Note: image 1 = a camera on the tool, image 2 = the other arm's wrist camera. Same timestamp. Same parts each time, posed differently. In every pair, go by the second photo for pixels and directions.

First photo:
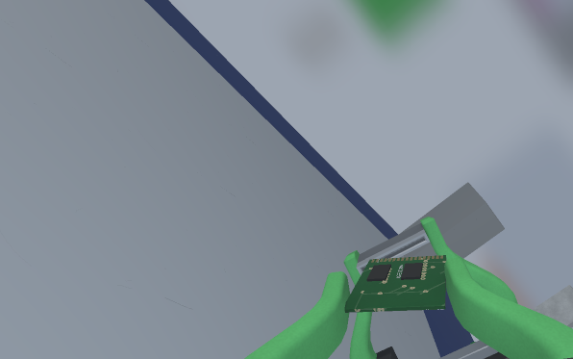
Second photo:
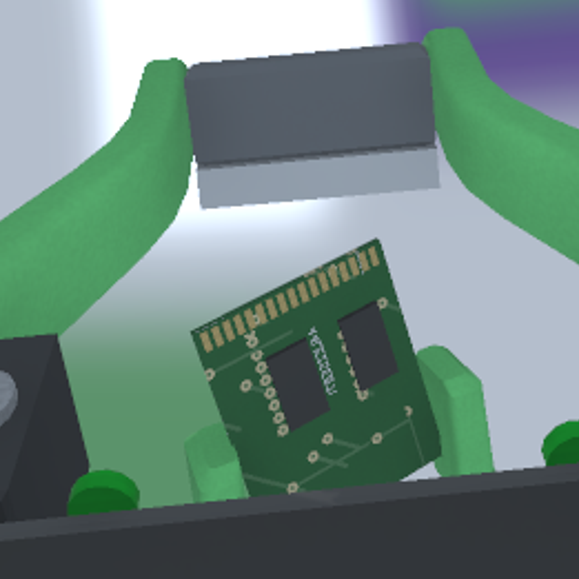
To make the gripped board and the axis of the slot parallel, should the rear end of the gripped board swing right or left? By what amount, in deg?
Left, 11°
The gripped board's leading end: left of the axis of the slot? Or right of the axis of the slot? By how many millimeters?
Left, 7.2 mm
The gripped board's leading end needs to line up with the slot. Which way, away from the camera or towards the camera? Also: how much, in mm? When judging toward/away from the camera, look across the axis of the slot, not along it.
Towards, 0.4 mm
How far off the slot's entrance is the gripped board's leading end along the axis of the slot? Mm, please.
16.7 mm

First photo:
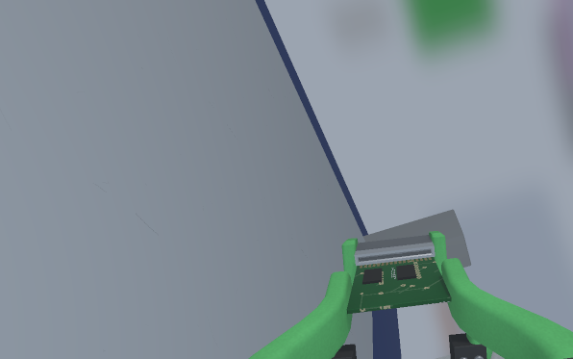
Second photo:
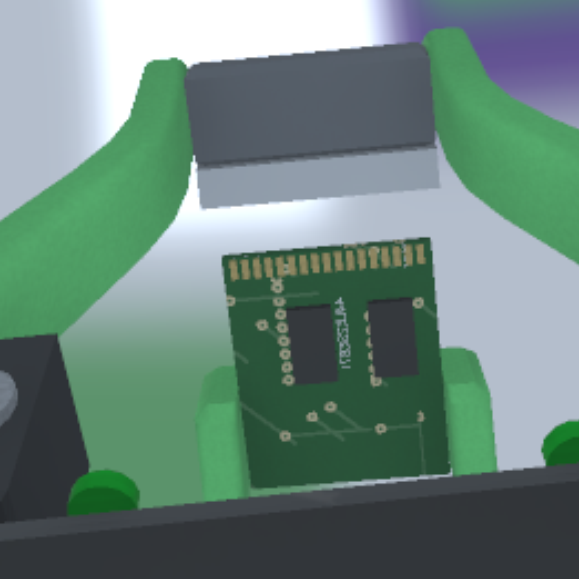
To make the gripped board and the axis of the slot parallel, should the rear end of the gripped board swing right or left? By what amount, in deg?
0°
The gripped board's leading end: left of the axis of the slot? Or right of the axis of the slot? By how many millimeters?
0.0 mm
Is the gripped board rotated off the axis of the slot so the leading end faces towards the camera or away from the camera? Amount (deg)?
0°
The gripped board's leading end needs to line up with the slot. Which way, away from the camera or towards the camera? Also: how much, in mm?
0.0 mm
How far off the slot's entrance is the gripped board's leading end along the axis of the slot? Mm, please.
10.6 mm

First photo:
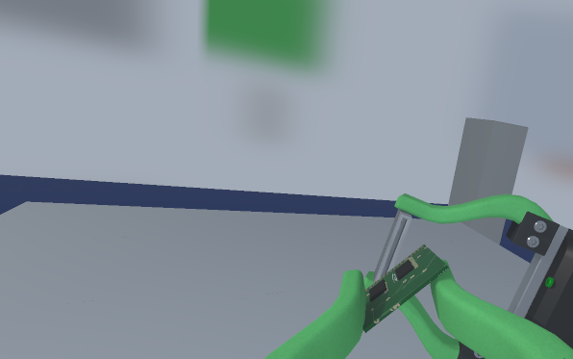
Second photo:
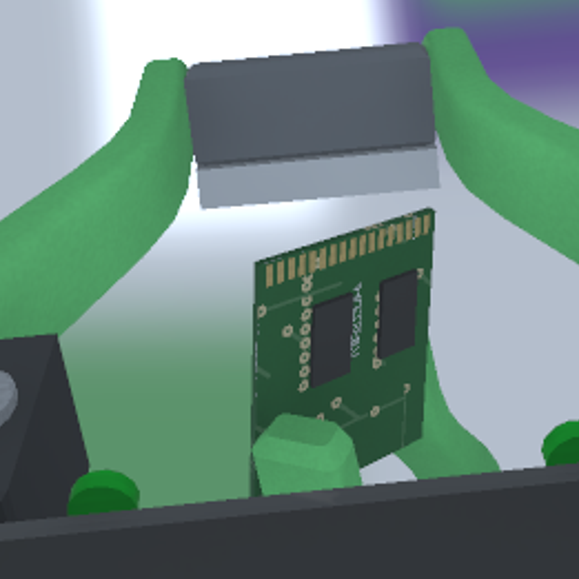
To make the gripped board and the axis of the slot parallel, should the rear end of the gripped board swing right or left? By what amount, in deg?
Right, 8°
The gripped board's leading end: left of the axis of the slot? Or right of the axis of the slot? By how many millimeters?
Right, 4.5 mm
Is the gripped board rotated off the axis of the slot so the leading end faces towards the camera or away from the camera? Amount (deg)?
Away, 1°
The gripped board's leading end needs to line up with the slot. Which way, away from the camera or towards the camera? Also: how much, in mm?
Away, 3.0 mm
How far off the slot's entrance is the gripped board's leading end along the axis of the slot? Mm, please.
6.7 mm

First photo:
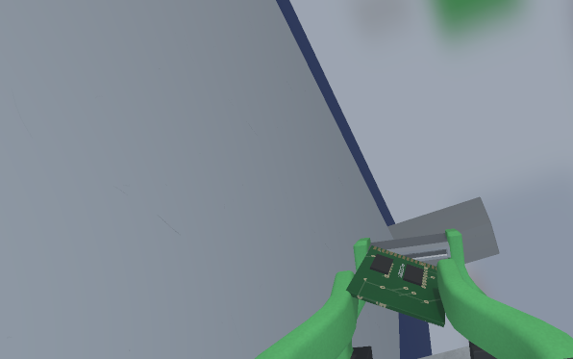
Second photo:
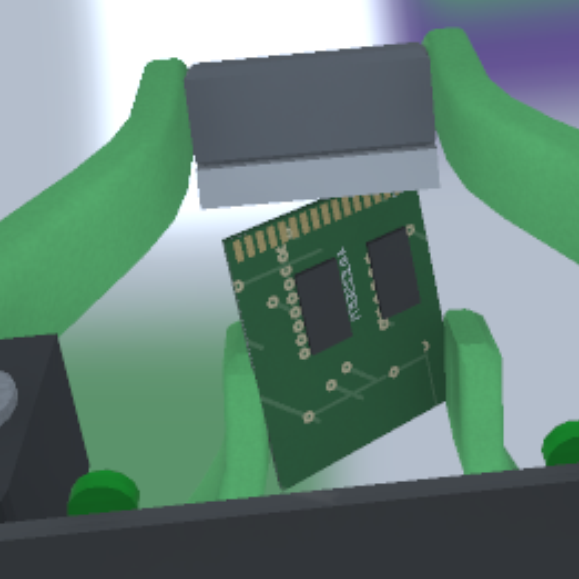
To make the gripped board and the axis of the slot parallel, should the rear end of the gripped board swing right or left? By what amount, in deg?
Left, 6°
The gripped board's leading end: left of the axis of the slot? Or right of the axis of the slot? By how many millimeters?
Right, 0.1 mm
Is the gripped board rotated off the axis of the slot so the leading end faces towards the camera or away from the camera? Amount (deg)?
Away, 2°
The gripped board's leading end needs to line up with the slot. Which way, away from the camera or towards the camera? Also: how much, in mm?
Away, 0.1 mm
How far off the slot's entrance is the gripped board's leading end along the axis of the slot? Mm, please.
1.7 mm

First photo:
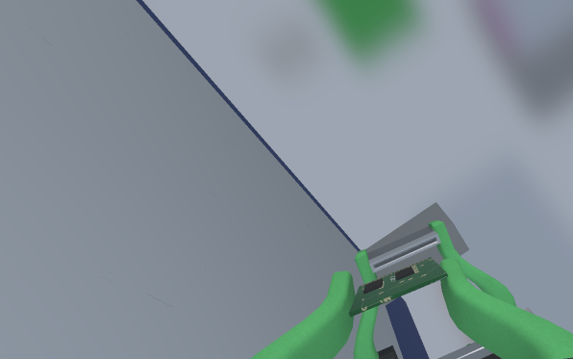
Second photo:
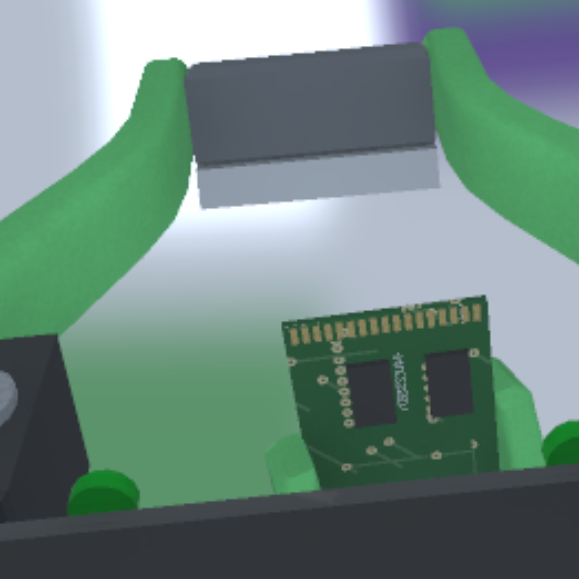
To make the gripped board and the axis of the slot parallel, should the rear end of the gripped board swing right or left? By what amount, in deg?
Left, 2°
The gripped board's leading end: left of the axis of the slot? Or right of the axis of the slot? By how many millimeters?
Right, 8.9 mm
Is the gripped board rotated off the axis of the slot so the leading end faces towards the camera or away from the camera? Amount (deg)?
Towards, 10°
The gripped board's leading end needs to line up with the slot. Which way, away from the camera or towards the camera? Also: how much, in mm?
Towards, 0.3 mm
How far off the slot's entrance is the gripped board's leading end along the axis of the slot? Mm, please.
23.7 mm

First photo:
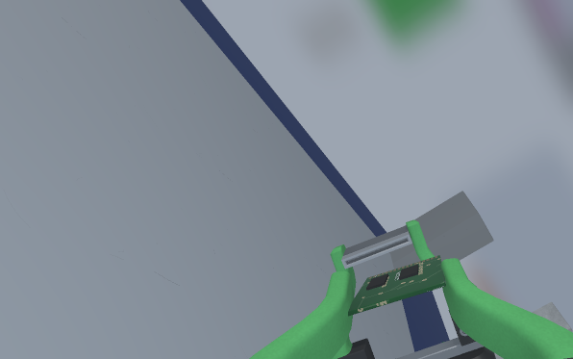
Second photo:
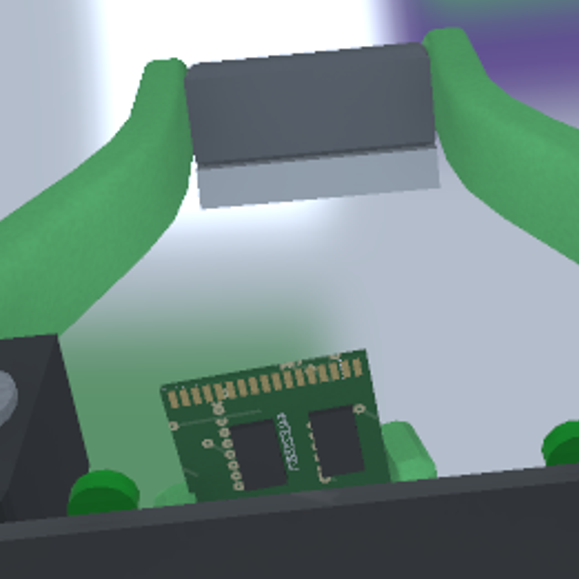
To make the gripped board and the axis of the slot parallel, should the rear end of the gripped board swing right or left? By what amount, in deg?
Left, 5°
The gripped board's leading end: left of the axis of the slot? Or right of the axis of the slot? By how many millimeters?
Left, 13.0 mm
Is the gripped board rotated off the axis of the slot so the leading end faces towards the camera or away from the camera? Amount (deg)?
Towards, 8°
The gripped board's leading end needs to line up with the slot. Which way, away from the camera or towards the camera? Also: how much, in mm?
Away, 2.8 mm
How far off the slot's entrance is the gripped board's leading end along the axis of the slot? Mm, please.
29.8 mm
